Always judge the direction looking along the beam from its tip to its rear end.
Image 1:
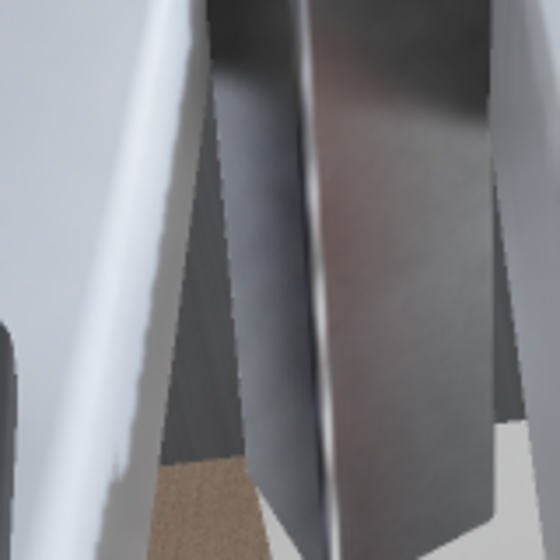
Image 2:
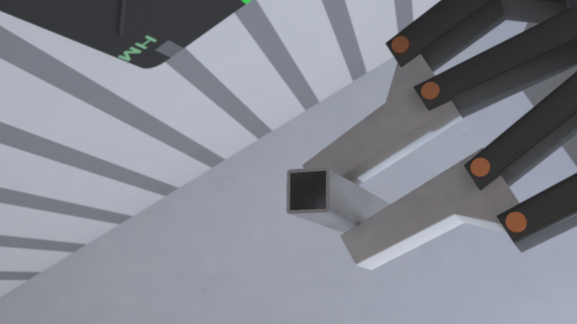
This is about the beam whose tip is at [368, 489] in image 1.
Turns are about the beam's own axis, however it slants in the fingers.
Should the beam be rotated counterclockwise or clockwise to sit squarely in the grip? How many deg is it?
29° counterclockwise

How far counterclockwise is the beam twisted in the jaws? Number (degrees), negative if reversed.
-29
